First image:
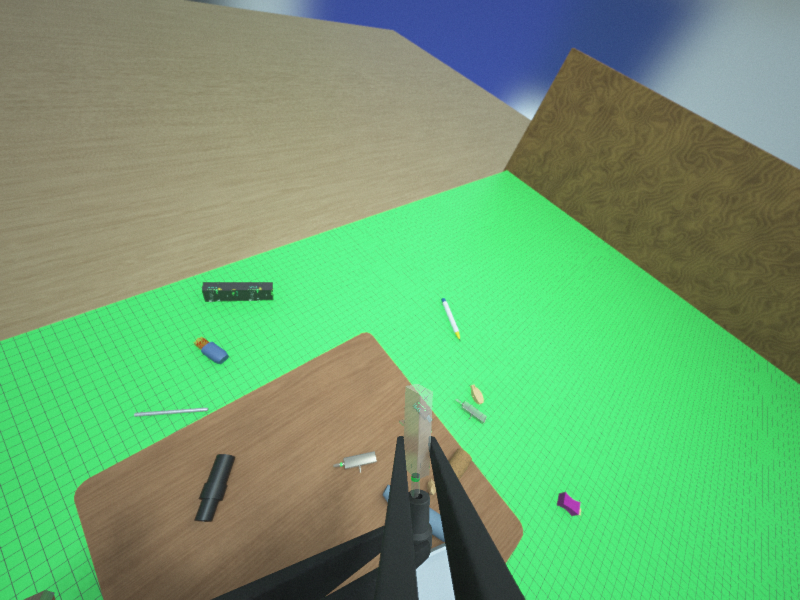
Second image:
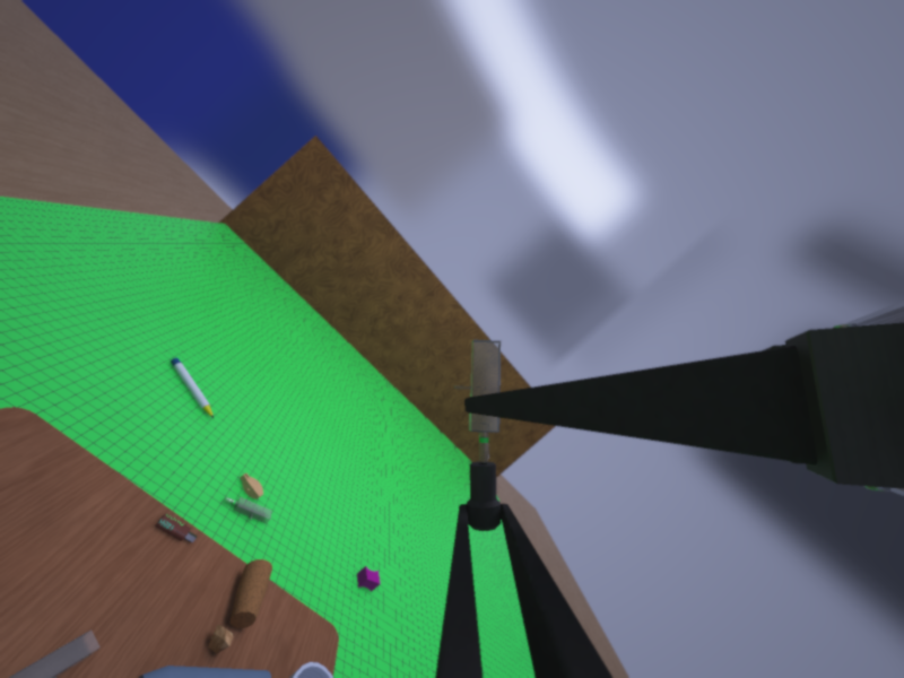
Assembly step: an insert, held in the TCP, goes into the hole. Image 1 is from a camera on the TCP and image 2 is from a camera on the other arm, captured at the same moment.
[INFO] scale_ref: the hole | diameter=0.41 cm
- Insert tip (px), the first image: [414, 496]
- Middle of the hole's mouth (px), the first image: [418, 496]
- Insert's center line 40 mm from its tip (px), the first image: [418, 410]
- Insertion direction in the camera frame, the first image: [-0.03, 1.00, 0.03]
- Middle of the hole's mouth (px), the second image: [482, 463]
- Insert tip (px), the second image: [483, 462]
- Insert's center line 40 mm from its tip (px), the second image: [485, 364]
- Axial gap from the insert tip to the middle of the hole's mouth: 1 mm
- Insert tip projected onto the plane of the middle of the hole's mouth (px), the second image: [483, 464]
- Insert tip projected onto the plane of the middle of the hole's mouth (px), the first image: [414, 497]

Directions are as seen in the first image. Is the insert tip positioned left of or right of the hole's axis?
Left

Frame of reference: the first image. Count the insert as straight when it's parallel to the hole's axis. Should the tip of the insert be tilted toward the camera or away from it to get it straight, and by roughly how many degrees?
Toward the camera, 3°

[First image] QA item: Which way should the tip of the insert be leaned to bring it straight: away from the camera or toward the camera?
The tip should be leaned 3° toward the camera.

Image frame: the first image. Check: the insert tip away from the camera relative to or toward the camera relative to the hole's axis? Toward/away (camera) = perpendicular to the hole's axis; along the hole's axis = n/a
Toward
